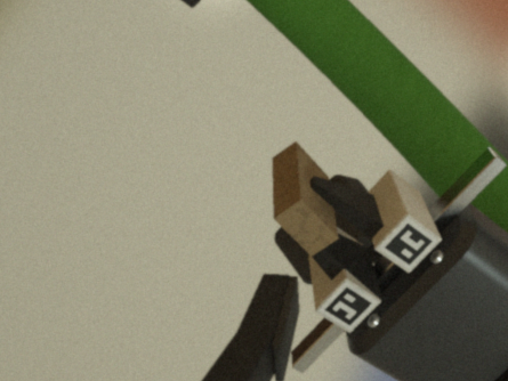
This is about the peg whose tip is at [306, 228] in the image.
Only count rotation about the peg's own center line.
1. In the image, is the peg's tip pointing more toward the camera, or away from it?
Toward
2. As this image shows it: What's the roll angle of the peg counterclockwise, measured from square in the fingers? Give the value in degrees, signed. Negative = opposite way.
-12
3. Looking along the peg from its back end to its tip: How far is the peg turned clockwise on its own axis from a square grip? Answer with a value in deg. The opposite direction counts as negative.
-12
